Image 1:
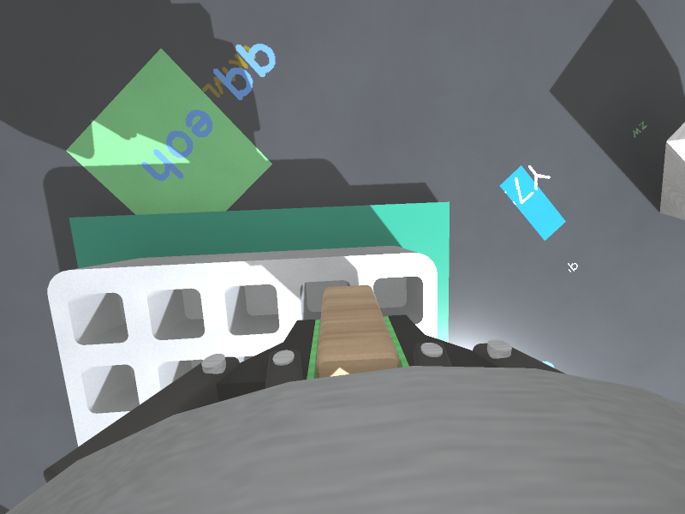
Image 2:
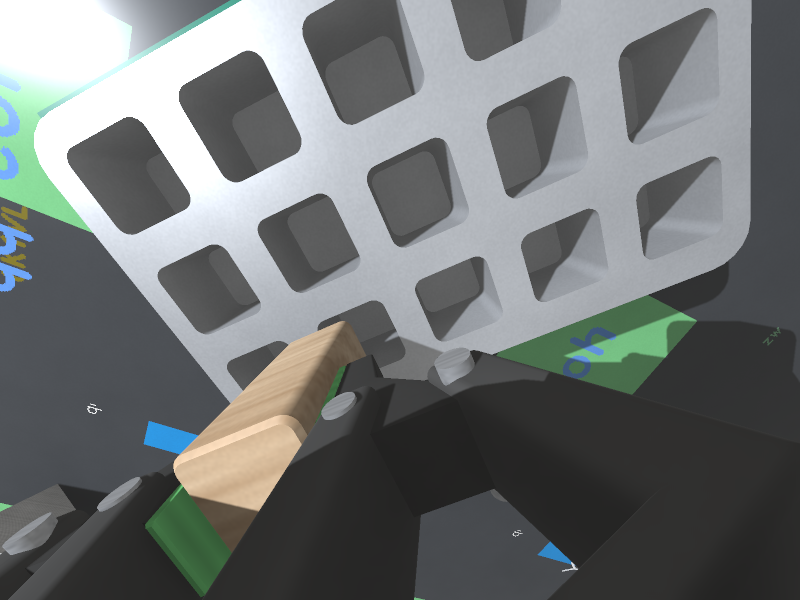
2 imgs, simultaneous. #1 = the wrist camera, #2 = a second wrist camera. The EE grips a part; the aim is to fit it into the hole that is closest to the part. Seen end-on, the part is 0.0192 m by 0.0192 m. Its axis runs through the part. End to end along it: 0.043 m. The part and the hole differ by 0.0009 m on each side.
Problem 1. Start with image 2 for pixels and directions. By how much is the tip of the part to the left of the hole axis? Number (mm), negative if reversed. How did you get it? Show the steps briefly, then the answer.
Leading end at (332, 360), hole at (362, 341)
Gap along the axis ≈ 4.3 mm
Pushed straight in, it lands at (335, 352)
Its miss has a component of 23.6 px to the left
Scale that way ≈ 3.42 px/mm
Offset = 23.6 / 3.42 = 6.9 mm
Final answer: +6.9

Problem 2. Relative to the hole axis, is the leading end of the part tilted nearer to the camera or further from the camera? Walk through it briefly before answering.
If it were straight, the part would be seen about 34° from end-on
It's seen about 28° from end-on
Its rear end leans 34 - 28 = 6° nearer to the camera, so its leading end points further from the camera
Final answer: Further

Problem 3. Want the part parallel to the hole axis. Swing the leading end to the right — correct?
No

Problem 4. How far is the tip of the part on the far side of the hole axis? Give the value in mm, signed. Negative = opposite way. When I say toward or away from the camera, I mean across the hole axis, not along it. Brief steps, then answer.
Image 2: leading end at (332, 360), hole at (362, 341)
Image 1: leading end at (348, 307), hole at (326, 305)
Let g be the gap along the axis, d the offset away from image 2's camera, and s the offset to the right in image 2
s ≈ -6.9 mm
In image 2 it looks 6.7 mm out along the axis: 0.48 g + 0.87 d + 0.07 s = 6.7
In image 1 it looks 0.4 mm out along the axis: 0.32 g - 0.79 d - 0.53 s = 0.4
Solving: g = 4.3 mm, d = 5.9 mm
Final answer: +5.9
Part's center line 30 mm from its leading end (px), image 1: (354, 355)
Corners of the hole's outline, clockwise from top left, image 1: (299, 282), (350, 279), (352, 328), (302, 331)
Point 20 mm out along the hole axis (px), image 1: (325, 324)
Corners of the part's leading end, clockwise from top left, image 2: (289, 345), (346, 321), (373, 375), (318, 397)
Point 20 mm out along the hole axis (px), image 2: (354, 383)
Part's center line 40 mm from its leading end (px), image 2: (271, 476)
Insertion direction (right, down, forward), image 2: [-0.04, -0.35, 0.94]
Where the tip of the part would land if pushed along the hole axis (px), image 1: (347, 304)

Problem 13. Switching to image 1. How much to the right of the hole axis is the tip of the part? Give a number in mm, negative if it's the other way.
+9.0
